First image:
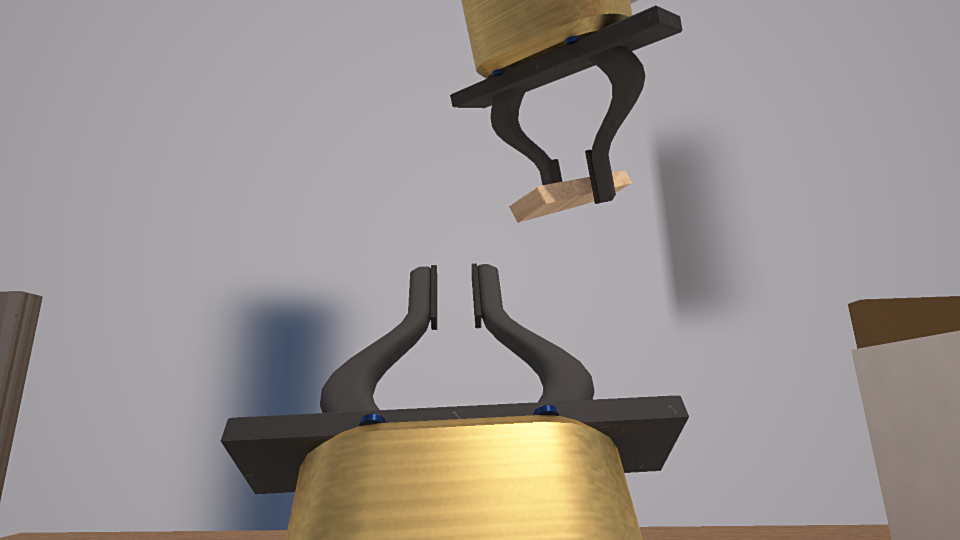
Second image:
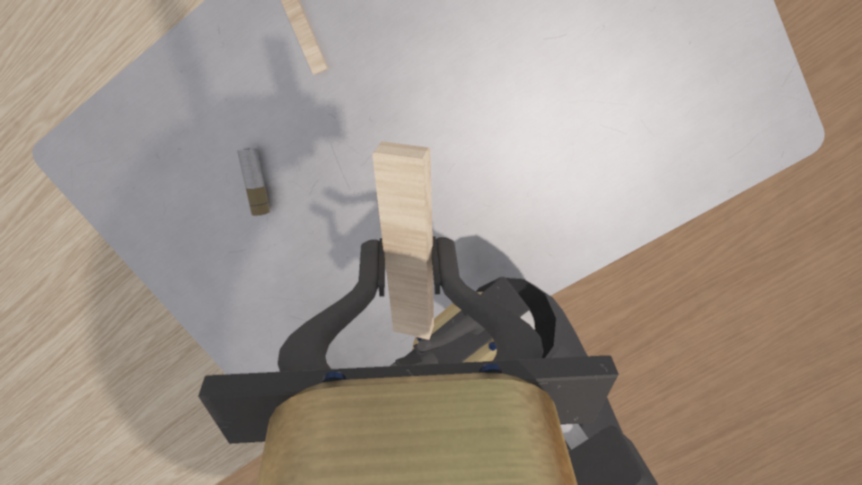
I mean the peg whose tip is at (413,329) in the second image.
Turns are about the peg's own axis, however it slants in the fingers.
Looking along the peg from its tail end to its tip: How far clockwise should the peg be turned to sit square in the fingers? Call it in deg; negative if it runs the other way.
-19

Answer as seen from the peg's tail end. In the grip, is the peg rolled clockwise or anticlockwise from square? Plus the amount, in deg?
19° clockwise

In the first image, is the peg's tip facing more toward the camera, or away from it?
toward

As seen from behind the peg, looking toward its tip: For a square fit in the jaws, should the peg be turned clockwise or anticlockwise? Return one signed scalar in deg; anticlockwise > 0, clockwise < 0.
19

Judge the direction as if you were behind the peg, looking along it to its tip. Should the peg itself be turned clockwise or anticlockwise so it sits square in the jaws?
anticlockwise
